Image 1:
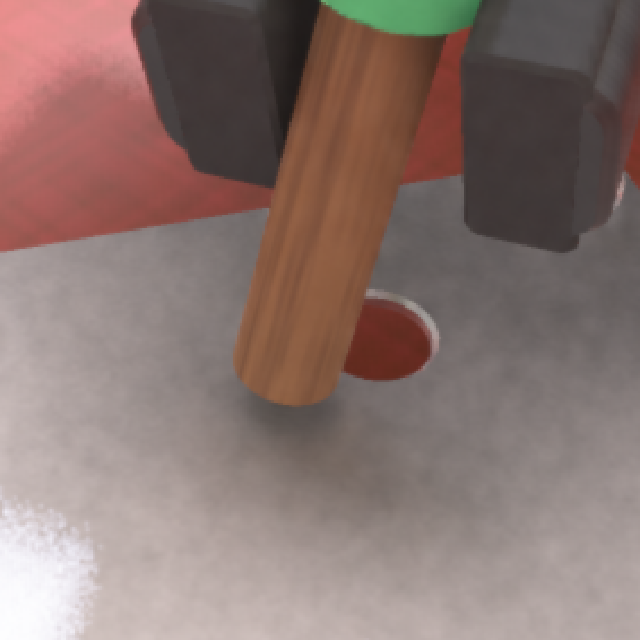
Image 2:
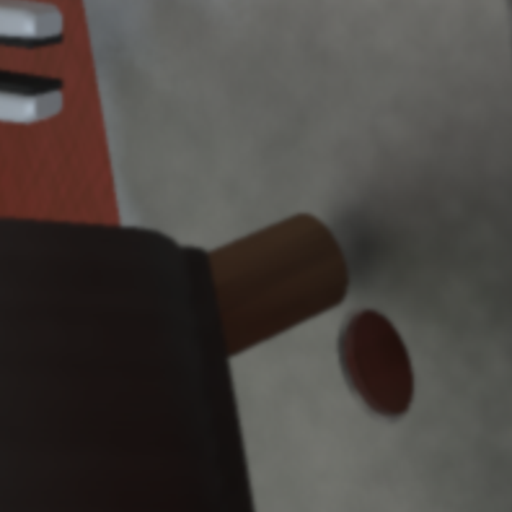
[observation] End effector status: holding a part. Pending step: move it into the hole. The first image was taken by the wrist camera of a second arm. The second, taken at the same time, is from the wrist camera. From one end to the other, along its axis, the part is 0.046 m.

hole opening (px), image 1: [375, 334]
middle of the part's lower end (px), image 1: [286, 366]
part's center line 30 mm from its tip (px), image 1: [370, 67]
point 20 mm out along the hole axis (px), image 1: [404, 156]
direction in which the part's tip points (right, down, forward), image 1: [-0.16, 0.75, 0.65]
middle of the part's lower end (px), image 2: [316, 260]
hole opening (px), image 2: [373, 365]
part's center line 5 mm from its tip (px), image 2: [272, 280]
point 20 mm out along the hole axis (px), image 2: [184, 433]
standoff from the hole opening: 3 mm
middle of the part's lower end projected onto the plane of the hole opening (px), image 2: [340, 253]
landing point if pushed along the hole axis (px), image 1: [283, 388]
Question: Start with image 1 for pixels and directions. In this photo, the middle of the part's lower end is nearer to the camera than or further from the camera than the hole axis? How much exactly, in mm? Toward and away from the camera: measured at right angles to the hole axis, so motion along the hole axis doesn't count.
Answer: nearer, 8 mm
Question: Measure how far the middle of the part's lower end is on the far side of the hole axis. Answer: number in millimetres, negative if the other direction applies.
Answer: -8
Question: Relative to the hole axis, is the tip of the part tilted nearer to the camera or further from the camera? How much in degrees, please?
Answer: nearer, 3.7 degrees
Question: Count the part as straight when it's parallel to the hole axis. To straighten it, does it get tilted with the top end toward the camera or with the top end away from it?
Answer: Top toward
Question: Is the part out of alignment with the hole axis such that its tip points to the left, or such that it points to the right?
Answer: left
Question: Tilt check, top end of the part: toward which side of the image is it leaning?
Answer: Right
